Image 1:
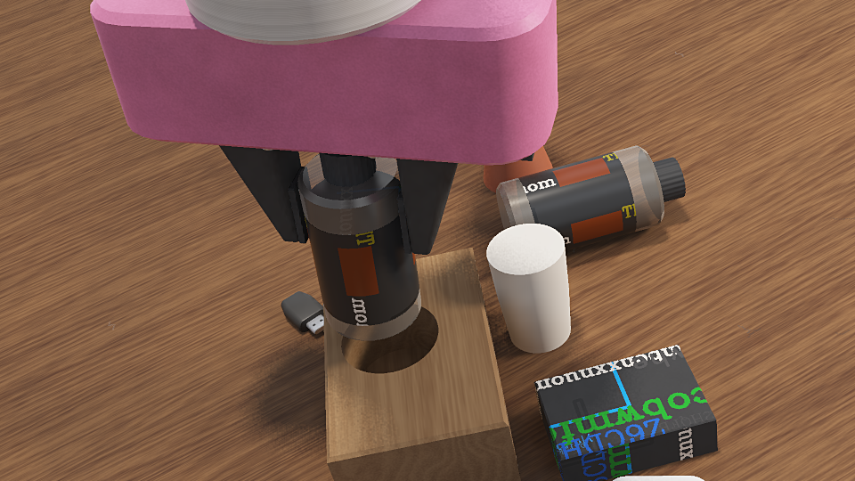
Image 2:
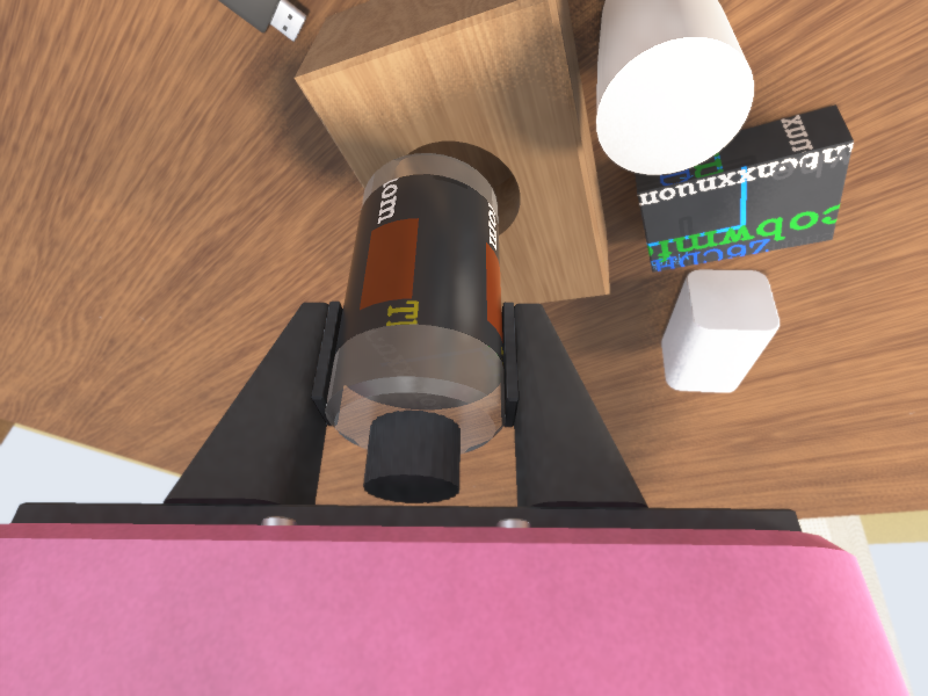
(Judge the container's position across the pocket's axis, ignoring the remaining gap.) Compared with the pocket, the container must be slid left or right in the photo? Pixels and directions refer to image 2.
Right
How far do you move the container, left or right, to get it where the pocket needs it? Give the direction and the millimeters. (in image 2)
6.2 mm right
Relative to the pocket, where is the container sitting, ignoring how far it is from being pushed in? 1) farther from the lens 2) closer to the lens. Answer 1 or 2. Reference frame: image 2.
2
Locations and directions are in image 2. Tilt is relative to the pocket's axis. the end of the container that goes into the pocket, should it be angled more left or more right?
right
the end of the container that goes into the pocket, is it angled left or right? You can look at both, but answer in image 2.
left
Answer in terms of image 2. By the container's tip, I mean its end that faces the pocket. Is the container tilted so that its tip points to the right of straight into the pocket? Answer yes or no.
no
